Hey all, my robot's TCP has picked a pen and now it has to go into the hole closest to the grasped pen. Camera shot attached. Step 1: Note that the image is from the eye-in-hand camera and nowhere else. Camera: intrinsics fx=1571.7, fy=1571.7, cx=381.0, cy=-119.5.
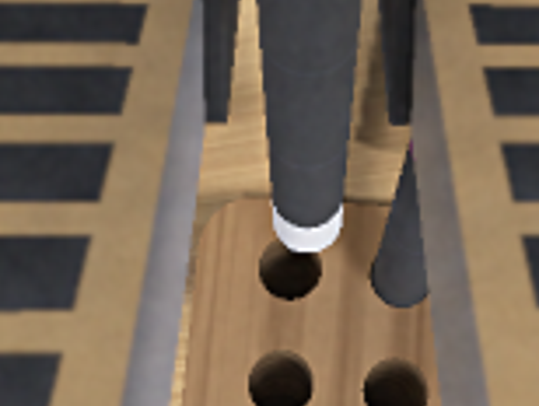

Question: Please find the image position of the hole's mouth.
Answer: [290, 268]

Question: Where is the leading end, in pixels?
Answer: [307, 220]

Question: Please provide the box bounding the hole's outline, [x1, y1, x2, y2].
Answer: [258, 236, 322, 300]

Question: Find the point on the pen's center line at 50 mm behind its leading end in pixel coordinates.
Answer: [308, 108]

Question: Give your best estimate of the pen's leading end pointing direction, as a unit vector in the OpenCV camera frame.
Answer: [-0.04, 0.42, 0.91]

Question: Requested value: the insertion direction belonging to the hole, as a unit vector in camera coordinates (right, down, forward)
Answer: [-0.07, 0.44, 0.89]

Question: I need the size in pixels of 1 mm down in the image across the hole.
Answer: 6.7

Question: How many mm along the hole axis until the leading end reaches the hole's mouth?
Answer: Hard to tell when looking along the axis: roughly 19 to 44 mm. A side view would help.

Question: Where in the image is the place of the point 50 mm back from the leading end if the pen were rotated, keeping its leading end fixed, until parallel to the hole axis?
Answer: [320, 96]

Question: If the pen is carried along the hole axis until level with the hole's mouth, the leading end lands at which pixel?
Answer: [301, 277]

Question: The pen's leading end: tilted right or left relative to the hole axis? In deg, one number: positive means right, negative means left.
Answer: +1

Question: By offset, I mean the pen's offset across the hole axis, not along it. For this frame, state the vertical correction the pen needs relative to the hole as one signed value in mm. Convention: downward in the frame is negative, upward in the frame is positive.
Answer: +1.3 mm

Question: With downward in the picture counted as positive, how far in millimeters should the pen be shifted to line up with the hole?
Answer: -1.3 mm

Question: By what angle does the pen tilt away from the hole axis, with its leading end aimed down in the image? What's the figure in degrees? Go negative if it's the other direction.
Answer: -1
